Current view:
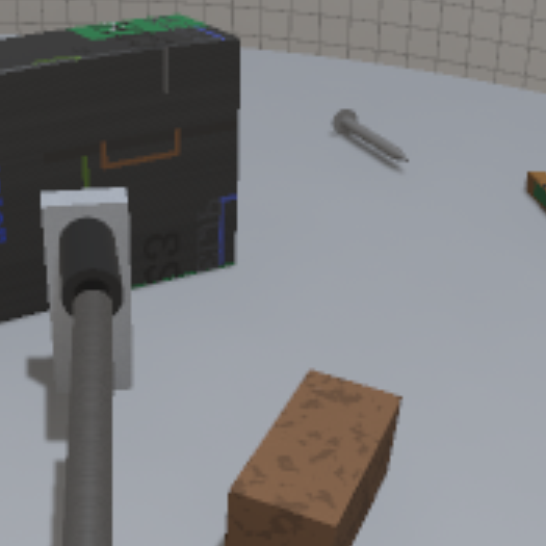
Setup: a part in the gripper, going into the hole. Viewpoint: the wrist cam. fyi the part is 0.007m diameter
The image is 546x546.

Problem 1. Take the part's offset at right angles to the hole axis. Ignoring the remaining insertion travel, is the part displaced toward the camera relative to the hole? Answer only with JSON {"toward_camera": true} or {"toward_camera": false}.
{"toward_camera": true}

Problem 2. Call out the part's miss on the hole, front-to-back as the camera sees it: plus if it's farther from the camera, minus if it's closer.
-2.3 mm

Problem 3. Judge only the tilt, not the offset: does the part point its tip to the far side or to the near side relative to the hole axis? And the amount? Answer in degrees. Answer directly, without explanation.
near side, 7.3°

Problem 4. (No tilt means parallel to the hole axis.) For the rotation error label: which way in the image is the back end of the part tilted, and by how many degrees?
Left, 4.1°

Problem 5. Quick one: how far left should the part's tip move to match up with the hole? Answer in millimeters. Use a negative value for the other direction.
0.0
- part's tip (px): (93, 305)
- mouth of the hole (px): (92, 296)
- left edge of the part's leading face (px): (73, 306)
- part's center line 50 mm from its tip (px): (87, 519)
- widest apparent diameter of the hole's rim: 40 px
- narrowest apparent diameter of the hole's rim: 35 px
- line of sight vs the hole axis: 29.2°
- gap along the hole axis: 7.4 mm
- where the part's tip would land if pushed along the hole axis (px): (91, 285)
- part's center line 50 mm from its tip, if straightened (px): (110, 485)
